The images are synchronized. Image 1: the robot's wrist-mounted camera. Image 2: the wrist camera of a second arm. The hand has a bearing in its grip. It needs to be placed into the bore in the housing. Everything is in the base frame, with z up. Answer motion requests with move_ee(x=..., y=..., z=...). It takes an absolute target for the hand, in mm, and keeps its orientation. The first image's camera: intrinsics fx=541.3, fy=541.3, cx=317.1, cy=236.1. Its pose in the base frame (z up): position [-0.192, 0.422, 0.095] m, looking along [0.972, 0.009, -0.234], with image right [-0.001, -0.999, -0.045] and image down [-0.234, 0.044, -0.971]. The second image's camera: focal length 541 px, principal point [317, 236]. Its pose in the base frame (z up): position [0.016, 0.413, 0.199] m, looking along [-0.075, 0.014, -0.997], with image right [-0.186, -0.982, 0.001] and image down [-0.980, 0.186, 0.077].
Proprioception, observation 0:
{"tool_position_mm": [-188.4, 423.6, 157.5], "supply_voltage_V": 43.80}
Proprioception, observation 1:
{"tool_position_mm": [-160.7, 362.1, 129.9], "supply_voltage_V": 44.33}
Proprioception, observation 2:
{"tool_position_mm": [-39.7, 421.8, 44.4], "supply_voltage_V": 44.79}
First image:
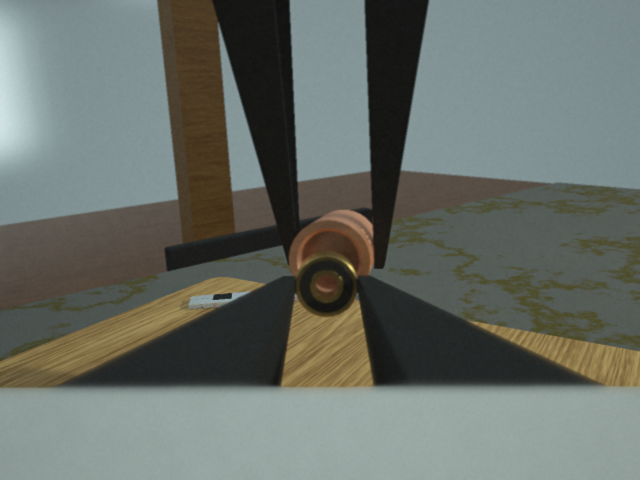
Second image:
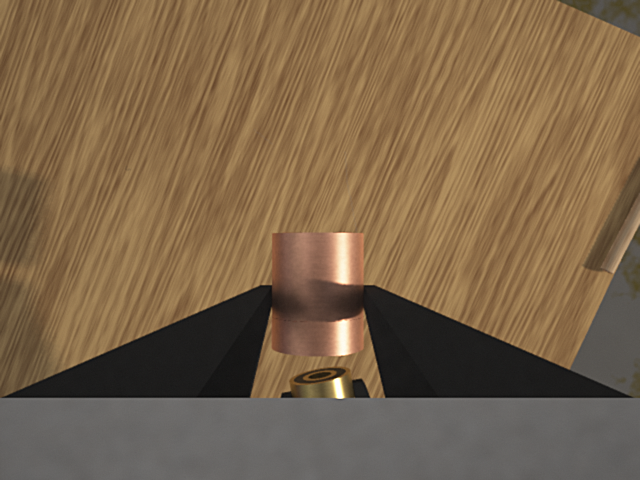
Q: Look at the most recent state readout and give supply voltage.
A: 44.79 V
